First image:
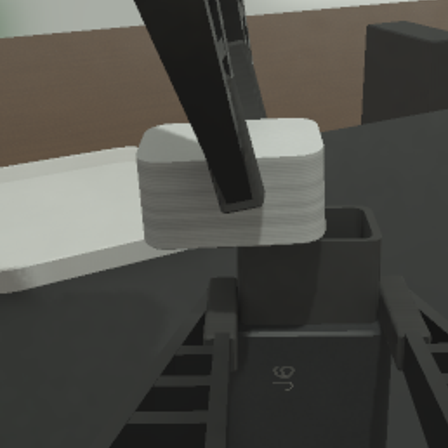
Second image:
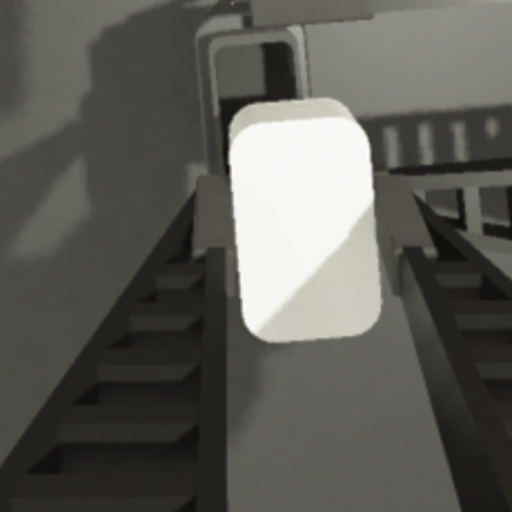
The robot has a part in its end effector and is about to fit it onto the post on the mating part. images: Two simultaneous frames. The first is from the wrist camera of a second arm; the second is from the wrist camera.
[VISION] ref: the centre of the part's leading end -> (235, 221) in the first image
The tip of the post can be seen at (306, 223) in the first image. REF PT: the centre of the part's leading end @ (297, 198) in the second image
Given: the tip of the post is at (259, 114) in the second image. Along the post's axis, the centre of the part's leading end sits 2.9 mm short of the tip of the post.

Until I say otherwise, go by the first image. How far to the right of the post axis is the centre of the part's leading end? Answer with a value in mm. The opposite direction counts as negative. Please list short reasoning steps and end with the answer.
Leading end at (235, 221), post at (306, 223)
Gap along the axis ≈ 2.9 mm
Pushed straight on, it lands at (235, 235)
Its miss has a component of 71.3 px to the left
Scale that way ≈ 5.32 px/mm
Offset = 71.3 / 5.32 = 13.4 mm
Final answer: -13.4
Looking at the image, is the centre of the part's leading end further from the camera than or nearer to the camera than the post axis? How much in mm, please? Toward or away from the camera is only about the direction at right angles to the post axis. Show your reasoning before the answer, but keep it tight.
Leading end at (235, 221), post at (306, 223)
Gap along the axis ≈ 2.9 mm
Pushed straight on, it lands at (235, 235)
Its miss has a component of 13.1 px nearer to the camera
Scale that way ≈ 2.42 px/mm
Offset = 13.1 / 2.42 = 5.4 mm
Final answer: 5.4 mm nearer
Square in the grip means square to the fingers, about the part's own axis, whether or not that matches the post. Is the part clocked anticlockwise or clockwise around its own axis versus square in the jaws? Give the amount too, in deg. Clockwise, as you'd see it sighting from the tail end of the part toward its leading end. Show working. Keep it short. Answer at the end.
Across its leading end, its midline runs from (148, 225) to (322, 217)
Square in the fingers, that would run from (149, 222) to (322, 220)
So it's rolled about 5° anticlockwise
Final answer: 5° anticlockwise
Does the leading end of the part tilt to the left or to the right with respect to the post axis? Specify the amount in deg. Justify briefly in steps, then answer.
Leading end at (235, 221)
10 mm back along its center line: (232, 170)
If it were straight, that would be at (234, 170)
The difference has a component of 2.3 px to the left
At about 5.56 px/mm, that's 2.3 / 5.56 = 0.4 mm
Its tail end leans asin(0.4 / 10) = 2° that way, so its leading end points to the right
Final answer: 2° right
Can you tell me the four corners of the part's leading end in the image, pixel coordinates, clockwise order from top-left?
(155, 202), (317, 194), (328, 243), (141, 252)
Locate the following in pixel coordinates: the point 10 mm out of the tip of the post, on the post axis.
(307, 174)
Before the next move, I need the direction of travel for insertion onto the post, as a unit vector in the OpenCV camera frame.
[0.01, 0.96, 0.29]
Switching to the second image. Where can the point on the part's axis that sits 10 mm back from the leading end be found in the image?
(302, 217)
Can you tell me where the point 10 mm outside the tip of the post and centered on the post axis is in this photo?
(261, 124)
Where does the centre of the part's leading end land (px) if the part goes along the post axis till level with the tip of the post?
(295, 193)
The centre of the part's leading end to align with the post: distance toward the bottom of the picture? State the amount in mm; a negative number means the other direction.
-13.1
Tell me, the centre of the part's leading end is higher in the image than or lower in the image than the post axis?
lower
